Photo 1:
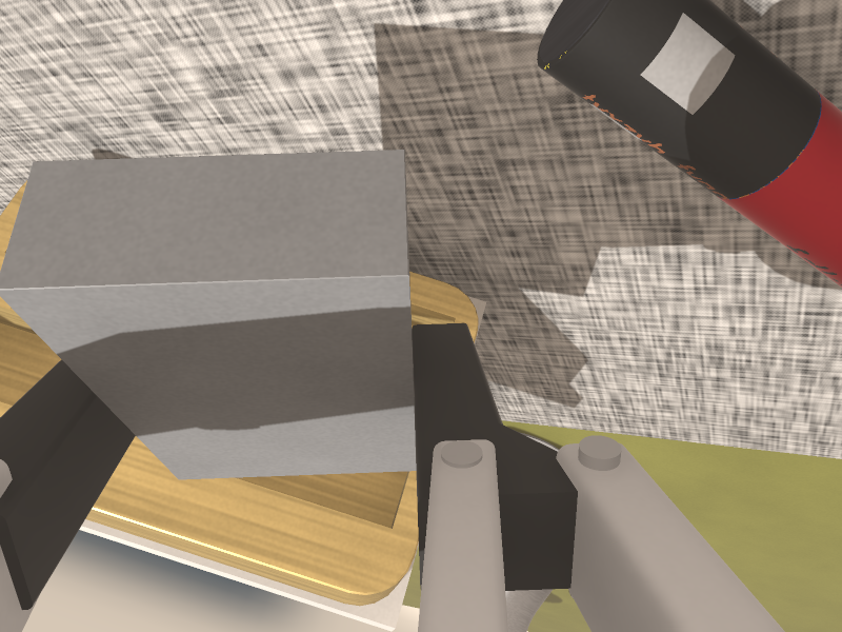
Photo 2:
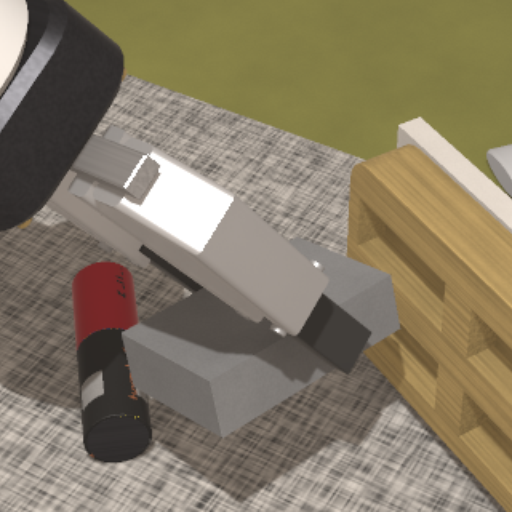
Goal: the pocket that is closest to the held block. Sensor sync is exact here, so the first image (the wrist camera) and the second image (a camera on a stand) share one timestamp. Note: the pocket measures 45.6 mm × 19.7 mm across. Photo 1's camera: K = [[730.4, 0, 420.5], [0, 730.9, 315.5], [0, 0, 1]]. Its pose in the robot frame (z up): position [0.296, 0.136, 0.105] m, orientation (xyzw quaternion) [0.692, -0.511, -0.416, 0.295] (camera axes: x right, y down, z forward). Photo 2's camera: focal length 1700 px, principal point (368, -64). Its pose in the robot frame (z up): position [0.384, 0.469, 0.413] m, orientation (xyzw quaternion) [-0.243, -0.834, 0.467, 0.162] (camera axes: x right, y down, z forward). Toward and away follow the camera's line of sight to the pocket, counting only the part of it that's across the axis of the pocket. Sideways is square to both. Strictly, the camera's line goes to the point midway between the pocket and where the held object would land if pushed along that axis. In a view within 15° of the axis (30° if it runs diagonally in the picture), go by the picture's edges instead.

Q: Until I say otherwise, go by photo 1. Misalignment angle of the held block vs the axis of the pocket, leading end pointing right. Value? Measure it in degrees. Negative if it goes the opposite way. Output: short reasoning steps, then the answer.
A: Leading end at (300, 429)
50 mm back along its center line: (242, 290)
If it were straight, that would be at (295, 304)
The difference has a component of 52.9 px left
At about 7.86 px/mm, that's 52.9 / 7.86 = 6.7 mm
Its back end leans asin(6.7 / 50) = 8° that way, so its leading end points right
Final answer: 8
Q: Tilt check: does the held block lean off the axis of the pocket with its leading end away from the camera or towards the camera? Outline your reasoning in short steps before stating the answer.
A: Leading end at (300, 429)
50 mm back along its center line: (242, 290)
If it were straight, that would be at (295, 304)
The difference has a component of 16.9 px away from the camera
At about 6.74 px/mm, that's 16.9 / 6.74 = 2.5 mm
Its back end leans asin(2.5 / 50) = 3° that way, so its leading end points towards the camera
Final answer: towards
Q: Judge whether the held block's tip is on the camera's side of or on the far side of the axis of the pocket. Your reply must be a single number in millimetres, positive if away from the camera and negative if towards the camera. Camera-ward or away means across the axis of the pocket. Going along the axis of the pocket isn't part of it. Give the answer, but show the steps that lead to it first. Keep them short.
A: Photo 1: leading end at (300, 429), pocket at (304, 450)
Photo 2: leading end at (347, 281), pocket at (399, 263)
Let g be the gap along the axis, d the offset away from photo 1's camera, and s the offset to the right in photo 1
s ≈ -0.7 mm
In photo 1 it looks 4.0 mm out along the axis: 0.3 g + 0.96 d + 0.01 s = 4.0
In photo 2 it looks 16.4 mm out along the axis: 0.89 g + 0.2 d + 0.41 s = 16.4
Solving: g = 19.2 mm, d = -1.8 mm
Final answer: -1.8
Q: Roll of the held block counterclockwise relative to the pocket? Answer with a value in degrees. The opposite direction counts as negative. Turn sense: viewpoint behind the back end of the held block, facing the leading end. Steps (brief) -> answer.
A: Across its leading end, its midline runs from (184, 434) to (415, 425)
Matched to the pocket, that would run from (194, 400) to (410, 459)
So it's rolled about 18° counterclockwise
Final answer: 18
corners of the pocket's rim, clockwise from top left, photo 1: (222, 378), (418, 441), (392, 528), (183, 461)
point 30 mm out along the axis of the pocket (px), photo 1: (303, 400)
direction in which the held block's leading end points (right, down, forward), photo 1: [0.01, 0.50, 0.87]
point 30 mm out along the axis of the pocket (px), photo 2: (316, 298)
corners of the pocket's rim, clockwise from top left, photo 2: (359, 197), (445, 283), (441, 332), (357, 245)
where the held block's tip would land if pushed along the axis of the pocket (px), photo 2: (399, 258)
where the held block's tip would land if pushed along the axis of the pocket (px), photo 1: (301, 459)
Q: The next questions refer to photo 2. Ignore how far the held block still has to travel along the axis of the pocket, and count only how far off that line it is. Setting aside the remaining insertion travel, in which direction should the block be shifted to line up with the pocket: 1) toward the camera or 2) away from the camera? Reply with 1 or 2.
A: 2
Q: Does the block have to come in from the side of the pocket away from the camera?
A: No
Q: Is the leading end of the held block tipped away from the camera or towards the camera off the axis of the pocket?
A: away
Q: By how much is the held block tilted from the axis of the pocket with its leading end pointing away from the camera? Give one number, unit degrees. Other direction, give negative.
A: 6
